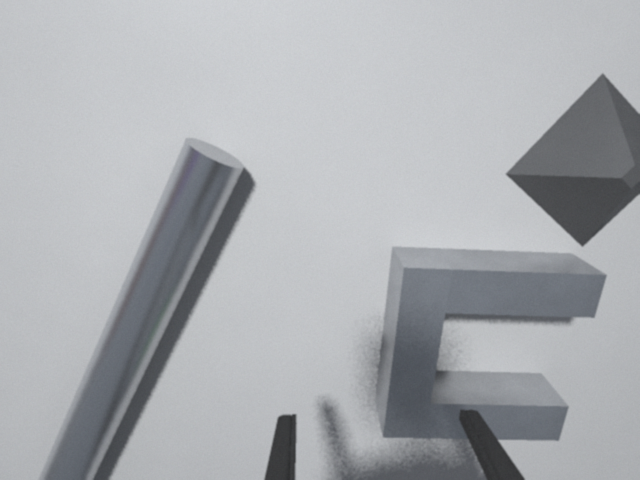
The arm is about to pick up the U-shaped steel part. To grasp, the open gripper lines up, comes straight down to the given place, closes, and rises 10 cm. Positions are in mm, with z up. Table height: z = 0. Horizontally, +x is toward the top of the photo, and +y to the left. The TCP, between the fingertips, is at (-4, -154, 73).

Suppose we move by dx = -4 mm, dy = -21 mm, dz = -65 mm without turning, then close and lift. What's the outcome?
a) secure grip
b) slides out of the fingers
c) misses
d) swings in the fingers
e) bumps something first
a

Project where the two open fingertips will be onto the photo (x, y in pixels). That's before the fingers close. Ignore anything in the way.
(340, 332) and (456, 330)

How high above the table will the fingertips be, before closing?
8 mm
